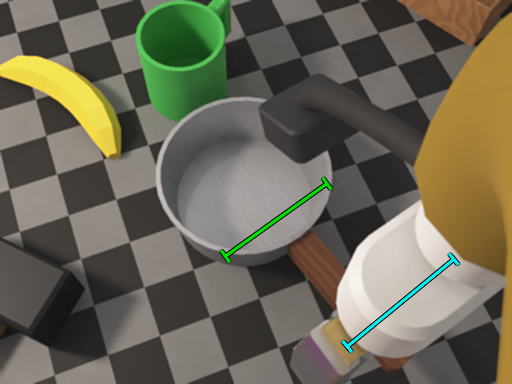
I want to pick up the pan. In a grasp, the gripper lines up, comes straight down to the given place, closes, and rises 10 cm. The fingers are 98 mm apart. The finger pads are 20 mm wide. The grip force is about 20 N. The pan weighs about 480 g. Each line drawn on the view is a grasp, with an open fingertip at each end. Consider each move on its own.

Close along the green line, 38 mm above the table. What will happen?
A finger hits the pan on the way in.

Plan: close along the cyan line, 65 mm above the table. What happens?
The fingers miss it, and close on air.

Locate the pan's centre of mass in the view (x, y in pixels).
(250, 196)
